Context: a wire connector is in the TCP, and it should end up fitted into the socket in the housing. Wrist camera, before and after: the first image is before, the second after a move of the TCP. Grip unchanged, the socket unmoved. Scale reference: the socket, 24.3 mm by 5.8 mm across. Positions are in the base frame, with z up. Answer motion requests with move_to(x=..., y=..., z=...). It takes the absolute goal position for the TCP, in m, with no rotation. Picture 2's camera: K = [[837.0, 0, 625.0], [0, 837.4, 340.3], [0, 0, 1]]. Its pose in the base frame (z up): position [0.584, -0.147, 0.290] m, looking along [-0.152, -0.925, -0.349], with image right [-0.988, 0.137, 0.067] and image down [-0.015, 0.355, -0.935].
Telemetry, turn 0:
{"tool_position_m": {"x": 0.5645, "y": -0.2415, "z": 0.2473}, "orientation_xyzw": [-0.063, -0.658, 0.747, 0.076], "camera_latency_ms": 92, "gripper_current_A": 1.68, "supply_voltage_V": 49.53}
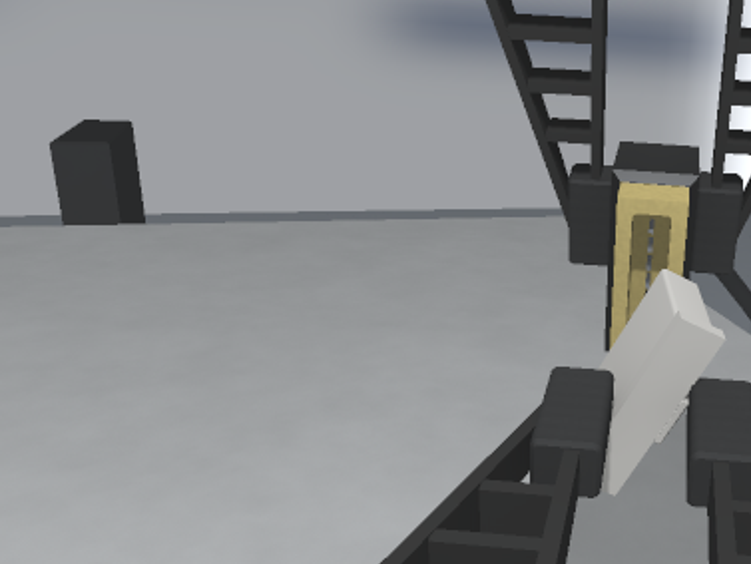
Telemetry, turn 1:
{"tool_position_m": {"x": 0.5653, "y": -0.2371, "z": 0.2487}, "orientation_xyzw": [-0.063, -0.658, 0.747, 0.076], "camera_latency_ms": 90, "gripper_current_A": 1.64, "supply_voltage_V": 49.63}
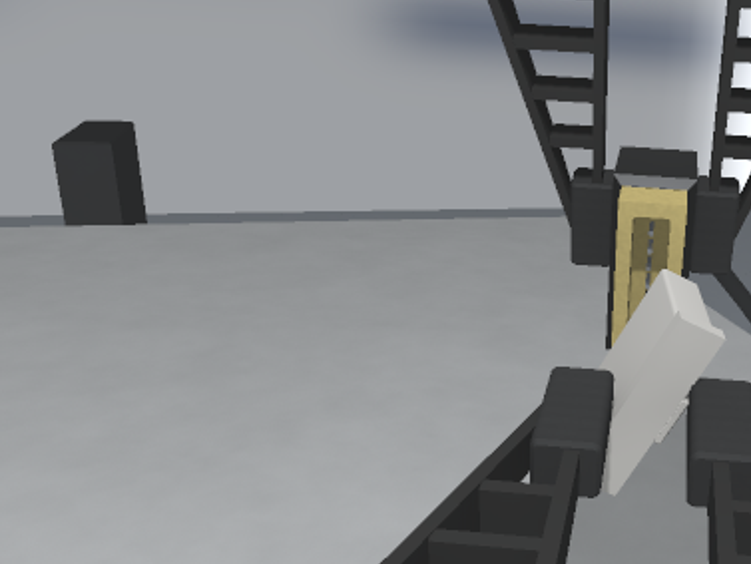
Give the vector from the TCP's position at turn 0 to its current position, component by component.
{"x": 0.0008, "y": 0.0044, "z": 0.0014}

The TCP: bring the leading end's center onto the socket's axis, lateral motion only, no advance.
move_to(x=0.5644, y=-0.2372, z=0.2468)
